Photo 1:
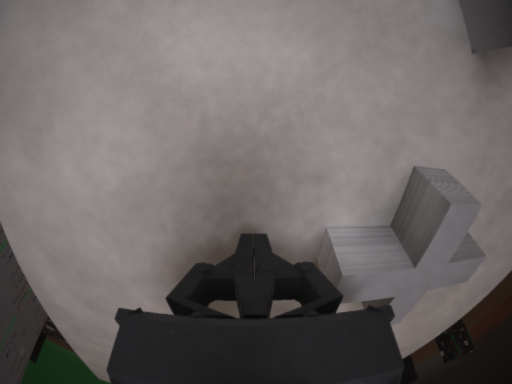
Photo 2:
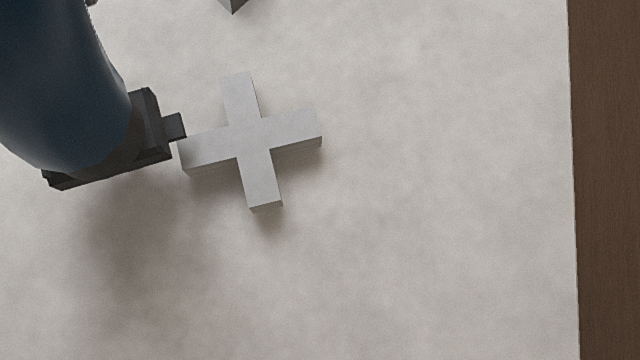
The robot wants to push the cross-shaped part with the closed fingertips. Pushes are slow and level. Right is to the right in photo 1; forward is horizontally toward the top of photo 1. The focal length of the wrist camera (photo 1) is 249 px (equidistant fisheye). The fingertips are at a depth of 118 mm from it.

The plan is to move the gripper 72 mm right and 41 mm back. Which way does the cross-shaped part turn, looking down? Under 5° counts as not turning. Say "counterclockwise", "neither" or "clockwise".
counterclockwise
